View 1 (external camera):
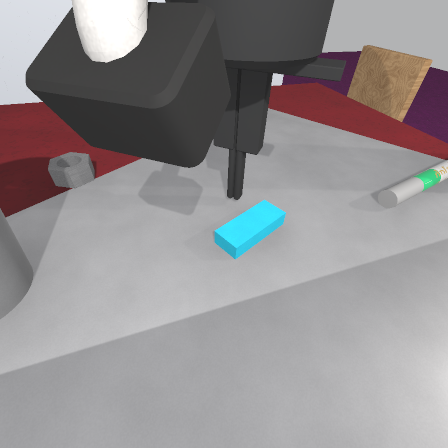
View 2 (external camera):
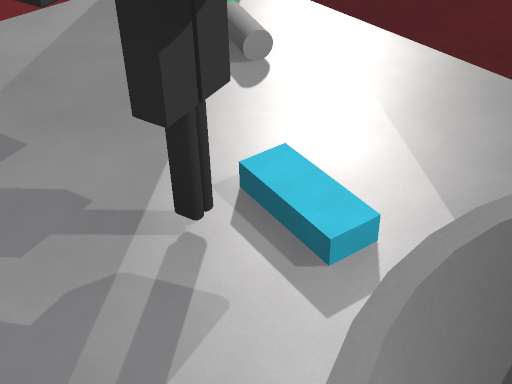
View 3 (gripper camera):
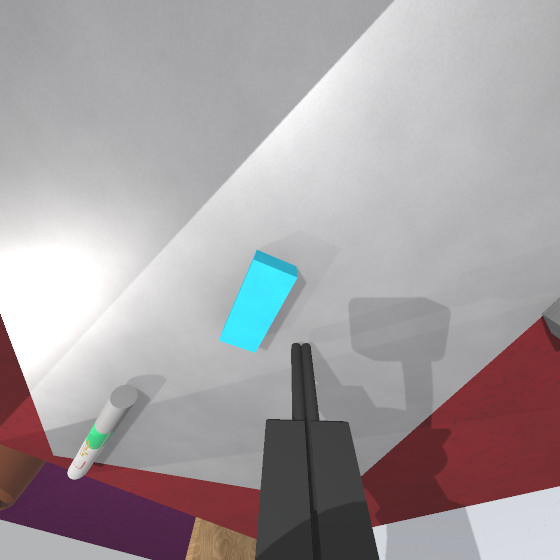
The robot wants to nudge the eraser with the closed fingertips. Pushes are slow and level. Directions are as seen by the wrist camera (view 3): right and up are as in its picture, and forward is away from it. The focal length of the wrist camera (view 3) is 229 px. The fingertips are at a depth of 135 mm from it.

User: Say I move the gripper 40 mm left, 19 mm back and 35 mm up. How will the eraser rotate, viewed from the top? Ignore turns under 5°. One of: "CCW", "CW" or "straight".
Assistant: CW
